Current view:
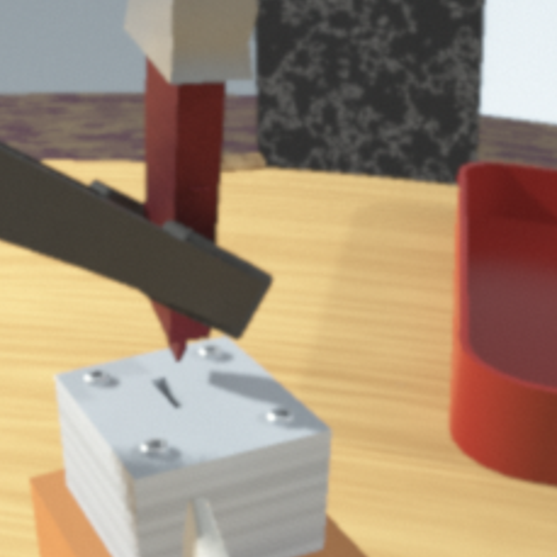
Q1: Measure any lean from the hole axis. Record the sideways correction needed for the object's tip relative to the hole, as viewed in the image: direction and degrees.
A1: Right, 4°

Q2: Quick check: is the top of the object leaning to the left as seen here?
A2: No.

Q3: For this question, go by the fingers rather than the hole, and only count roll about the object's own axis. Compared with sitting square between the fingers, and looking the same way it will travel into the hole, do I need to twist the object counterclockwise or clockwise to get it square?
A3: counterclockwise

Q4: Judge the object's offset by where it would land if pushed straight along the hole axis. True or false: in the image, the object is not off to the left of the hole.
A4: True

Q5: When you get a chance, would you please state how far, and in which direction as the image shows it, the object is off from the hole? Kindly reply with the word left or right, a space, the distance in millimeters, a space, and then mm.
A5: right 0.9 mm

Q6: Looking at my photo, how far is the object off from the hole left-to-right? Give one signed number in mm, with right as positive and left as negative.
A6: +0.9 mm

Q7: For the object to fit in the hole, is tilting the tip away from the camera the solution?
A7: No

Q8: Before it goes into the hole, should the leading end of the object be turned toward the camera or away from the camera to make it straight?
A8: toward

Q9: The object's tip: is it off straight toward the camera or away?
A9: Away, by 10°.

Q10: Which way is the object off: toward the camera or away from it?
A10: Away from the camera, 7.4 mm.

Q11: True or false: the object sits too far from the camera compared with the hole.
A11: True

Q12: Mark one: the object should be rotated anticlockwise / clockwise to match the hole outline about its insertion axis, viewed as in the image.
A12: anticlockwise

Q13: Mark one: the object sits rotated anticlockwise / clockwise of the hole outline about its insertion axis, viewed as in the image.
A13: clockwise

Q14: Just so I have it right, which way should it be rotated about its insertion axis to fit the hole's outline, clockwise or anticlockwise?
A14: Anticlockwise
